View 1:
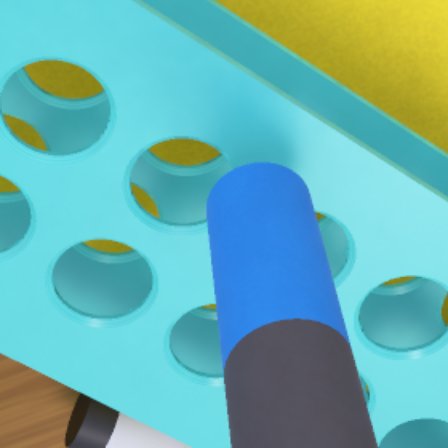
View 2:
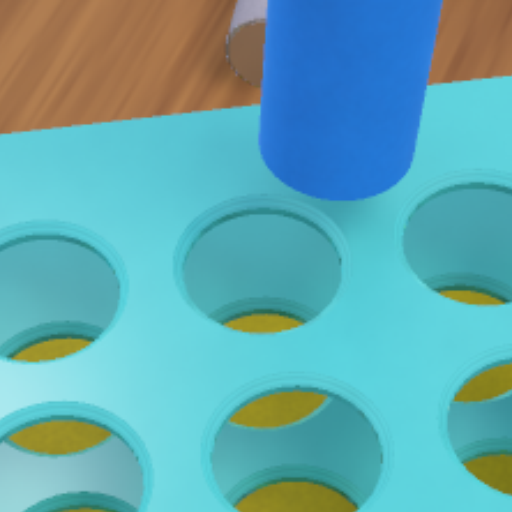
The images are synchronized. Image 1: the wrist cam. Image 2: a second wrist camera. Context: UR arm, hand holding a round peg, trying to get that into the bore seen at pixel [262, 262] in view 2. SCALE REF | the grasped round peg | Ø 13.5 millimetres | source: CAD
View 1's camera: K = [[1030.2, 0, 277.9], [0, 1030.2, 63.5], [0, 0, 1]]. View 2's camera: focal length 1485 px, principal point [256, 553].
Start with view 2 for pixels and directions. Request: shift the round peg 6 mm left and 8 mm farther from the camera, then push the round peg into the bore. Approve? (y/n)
No. That move goes the wrong way. Swing the round peg's back end 3 degrees left and 3 degrees closer to the camera, pivoting on its leading end. Move the round peg 6 mm left and 8 mm closer to the camera. Then push it straight in.
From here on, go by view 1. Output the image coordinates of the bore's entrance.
[182, 187]
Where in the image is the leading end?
[257, 198]
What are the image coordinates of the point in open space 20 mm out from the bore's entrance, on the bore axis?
[175, 282]
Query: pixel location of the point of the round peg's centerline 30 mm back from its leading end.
[287, 362]
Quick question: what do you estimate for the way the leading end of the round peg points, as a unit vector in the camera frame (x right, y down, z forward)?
[-0.12, -0.45, 0.88]
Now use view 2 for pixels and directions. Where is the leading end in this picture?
[334, 161]
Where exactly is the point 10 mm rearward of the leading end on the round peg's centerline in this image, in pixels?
[345, 70]
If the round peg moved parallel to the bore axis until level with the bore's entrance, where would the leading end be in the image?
[332, 195]
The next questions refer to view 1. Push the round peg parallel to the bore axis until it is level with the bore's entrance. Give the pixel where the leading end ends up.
[256, 179]
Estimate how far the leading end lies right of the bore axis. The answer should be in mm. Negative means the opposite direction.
+10
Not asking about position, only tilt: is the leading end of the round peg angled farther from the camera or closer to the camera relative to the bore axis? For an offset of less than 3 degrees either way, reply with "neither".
neither
